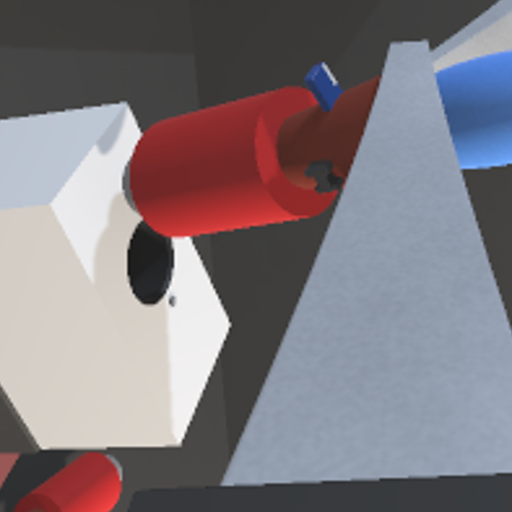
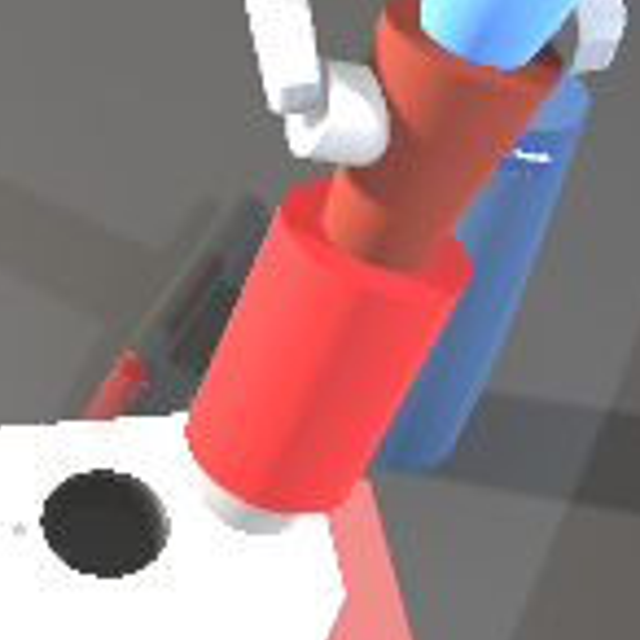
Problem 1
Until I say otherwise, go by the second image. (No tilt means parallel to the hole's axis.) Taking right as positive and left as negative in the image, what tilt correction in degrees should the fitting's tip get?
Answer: 8°
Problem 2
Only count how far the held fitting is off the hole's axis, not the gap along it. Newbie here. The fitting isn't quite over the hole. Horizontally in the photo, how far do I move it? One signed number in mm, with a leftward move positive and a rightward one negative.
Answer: +17 mm
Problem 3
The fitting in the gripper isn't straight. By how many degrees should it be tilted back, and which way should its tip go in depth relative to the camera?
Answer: 16°, tip away from the camera
